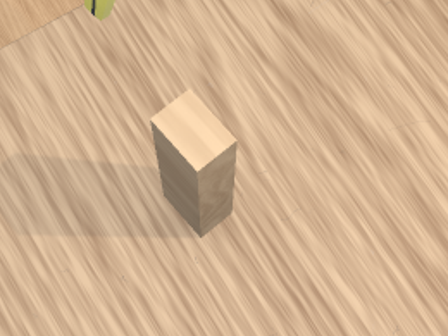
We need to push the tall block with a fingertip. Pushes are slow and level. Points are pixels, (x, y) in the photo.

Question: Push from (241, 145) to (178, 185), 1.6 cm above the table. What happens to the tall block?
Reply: It slides, and turns counterclockwise by about 40° (seen from above).
